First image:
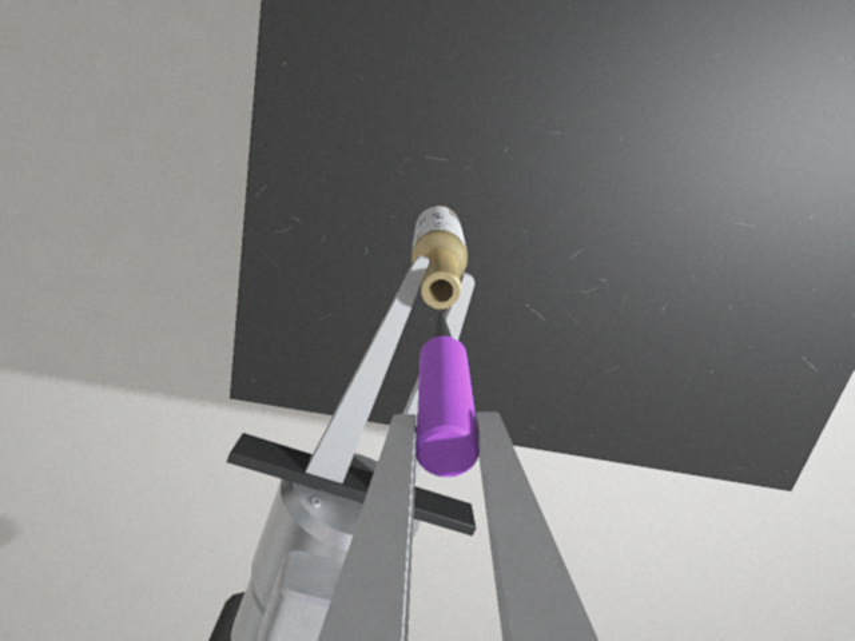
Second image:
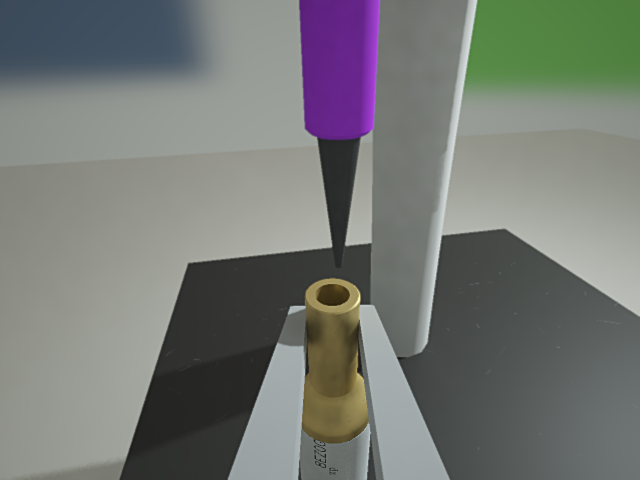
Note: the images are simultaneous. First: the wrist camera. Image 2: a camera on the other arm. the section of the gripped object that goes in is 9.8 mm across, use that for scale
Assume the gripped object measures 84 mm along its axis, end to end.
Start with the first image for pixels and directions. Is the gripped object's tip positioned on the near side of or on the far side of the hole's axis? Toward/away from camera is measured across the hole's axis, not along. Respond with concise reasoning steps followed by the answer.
The first image: tip at (441, 314), hole at (441, 291)
The second image: tip at (338, 265), hole at (332, 294)
Let g be the gap along the axis, d the offset away from the first image's camera, and s the offset to the right in the first image
s ≈ -0.4 mm
In the first image it looks 8.9 mm out along the axis: 0.34 g + 0.94 d = 8.9
In the second image it looks 7.5 mm out along the axis: 0.77 g - 0.57 d + 0.27 s = 7.5
Solving: g = 13.3 mm, d = 4.6 mm
Final answer: Far side

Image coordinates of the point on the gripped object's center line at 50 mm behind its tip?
(444, 379)

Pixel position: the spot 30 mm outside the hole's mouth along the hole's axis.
(442, 319)

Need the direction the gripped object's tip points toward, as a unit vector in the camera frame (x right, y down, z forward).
[0.00, -0.39, 0.92]

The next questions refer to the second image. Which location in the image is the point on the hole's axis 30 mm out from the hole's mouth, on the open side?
(331, 201)

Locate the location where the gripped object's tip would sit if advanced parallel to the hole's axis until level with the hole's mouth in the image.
(338, 304)

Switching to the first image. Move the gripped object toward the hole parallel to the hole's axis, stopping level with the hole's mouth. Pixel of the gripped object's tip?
(440, 301)
